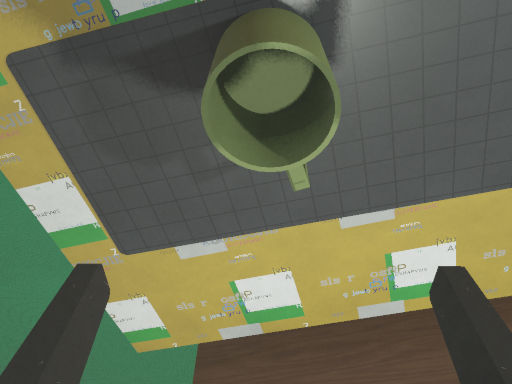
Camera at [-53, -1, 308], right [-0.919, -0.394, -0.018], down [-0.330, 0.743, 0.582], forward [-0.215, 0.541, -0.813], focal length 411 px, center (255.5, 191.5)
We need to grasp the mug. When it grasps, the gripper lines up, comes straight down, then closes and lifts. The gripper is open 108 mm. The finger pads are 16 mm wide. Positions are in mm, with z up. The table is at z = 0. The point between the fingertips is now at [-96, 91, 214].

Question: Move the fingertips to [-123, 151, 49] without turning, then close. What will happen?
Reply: It's held firmly, and lifts cleanly.

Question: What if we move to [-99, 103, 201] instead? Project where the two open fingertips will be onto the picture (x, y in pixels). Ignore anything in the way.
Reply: [119, 273] and [408, 275]

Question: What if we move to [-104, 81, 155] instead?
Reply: [171, 166] and [417, 167]
